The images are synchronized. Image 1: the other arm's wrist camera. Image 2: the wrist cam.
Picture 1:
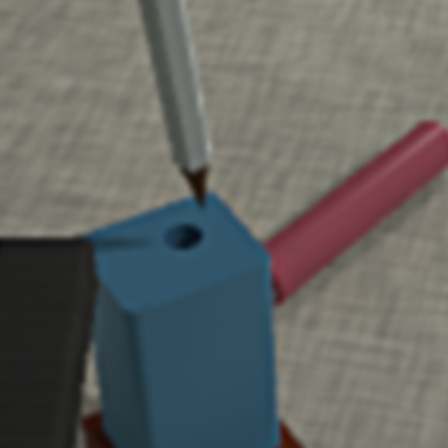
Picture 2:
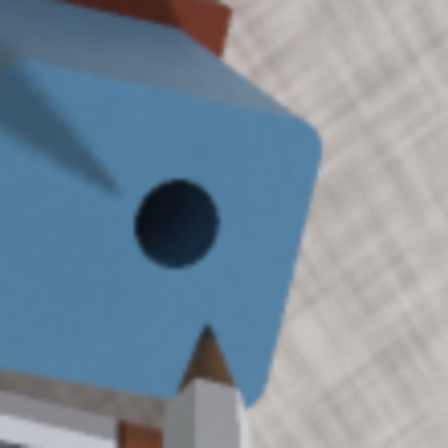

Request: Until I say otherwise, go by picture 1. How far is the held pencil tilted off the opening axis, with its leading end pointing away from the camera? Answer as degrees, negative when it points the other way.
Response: 17

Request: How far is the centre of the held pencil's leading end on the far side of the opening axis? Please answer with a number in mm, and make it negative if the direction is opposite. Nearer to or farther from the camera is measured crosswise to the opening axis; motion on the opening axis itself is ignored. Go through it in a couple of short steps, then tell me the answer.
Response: Picture 1: leading end at (202, 207), opening at (183, 237)
Picture 2: leading end at (207, 327), opening at (176, 224)
Let g be the gap along the axis, d the offset away from picture 1's camera, and s the offset to the right in picture 1
s ≈ 4.0 mm
In picture 1 it looks 5.0 mm out along the axis: 0.78 g + 0.62 d - 0.01 s = 5.0
In picture 2 it looks 4.4 mm across the axis (down is positive): -0.99 d - 0.14 s = 4.4
Solving: g = 10.4 mm, d = -5.0 mm
Answer: -5.0

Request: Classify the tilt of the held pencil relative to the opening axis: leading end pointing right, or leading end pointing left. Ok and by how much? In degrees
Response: 4 degrees right

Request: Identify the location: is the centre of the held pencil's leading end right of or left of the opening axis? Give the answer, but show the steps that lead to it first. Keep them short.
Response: Leading end at (202, 207), opening at (183, 237)
Gap along the axis ≈ 10.4 mm
Pushed straight in, it lands at (206, 251)
Its miss has a component of 21.7 px right
Scale that way ≈ 5.39 px/mm
Offset = 21.7 / 5.39 = 4.0 mm
Answer: Right
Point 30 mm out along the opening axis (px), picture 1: (170, 103)
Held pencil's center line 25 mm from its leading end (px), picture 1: (185, 123)
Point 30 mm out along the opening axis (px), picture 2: (263, 309)
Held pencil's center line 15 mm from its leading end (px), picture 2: (207, 411)
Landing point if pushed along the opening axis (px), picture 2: (179, 298)
